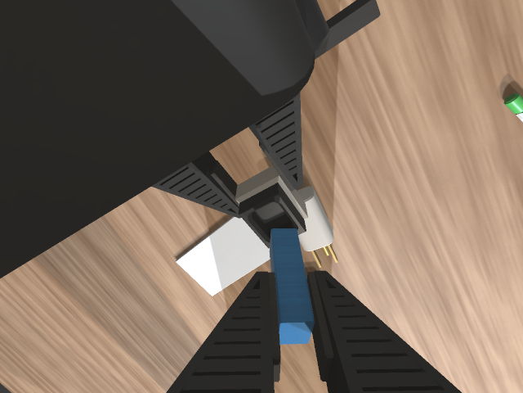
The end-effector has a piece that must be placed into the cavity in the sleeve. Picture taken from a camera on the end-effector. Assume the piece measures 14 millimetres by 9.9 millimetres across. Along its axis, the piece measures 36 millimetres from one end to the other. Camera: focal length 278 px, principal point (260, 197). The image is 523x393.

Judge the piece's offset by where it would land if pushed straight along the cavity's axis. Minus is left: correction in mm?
-3.4 mm

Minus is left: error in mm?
3.4 mm

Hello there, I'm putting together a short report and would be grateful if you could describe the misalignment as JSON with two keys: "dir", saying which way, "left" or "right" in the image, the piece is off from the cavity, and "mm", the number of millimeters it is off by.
{"dir": "right", "mm": 3.4}

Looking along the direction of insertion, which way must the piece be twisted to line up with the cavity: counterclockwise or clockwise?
counterclockwise

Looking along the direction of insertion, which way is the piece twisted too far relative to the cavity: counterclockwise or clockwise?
clockwise

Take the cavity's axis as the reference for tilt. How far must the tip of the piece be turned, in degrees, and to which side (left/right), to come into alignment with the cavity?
2 degrees, right

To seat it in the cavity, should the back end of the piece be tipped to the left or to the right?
left

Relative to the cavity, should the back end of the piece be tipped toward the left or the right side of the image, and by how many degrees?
Toward the left side, 2 degrees

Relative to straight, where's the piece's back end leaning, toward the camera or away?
It's leaning away from the camera.

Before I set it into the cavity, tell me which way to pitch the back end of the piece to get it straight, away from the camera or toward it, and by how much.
Toward the camera by 5°
